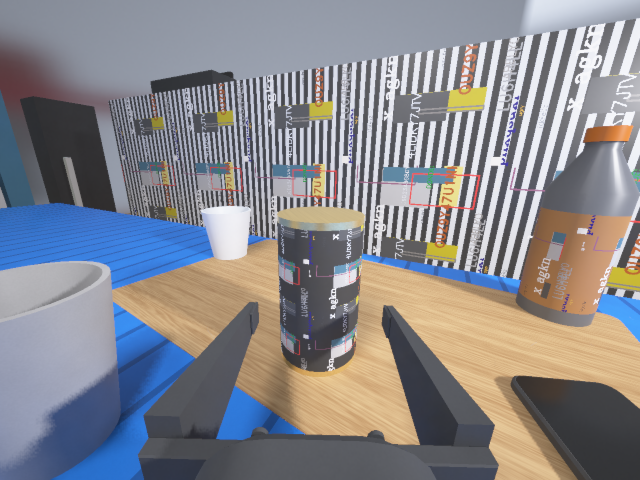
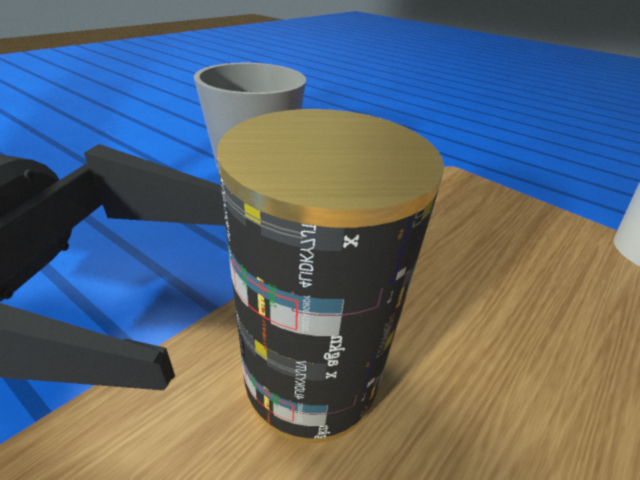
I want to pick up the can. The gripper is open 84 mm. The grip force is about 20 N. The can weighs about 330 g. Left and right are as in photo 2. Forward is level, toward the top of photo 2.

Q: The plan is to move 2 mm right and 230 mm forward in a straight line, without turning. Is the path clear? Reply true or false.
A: false
